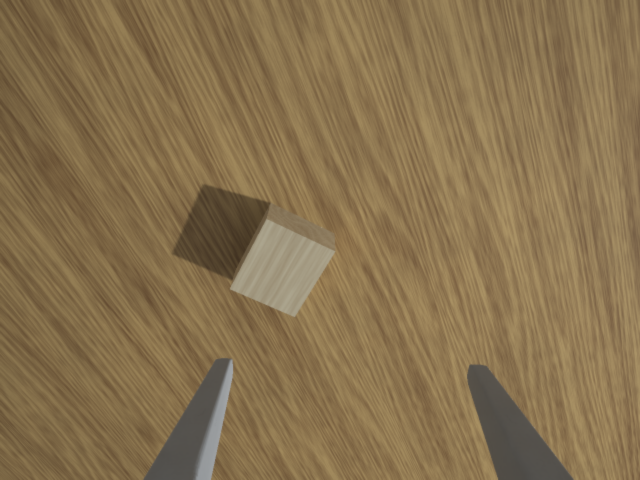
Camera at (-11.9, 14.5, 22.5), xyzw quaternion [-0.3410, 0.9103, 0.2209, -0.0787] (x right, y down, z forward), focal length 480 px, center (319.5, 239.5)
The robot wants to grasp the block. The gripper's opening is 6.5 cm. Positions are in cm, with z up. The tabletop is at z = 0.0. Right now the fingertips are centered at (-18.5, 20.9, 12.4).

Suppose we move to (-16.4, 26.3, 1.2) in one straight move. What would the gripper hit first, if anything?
The block

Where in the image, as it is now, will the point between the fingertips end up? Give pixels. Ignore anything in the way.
(236, 256)

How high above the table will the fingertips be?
1.2 cm
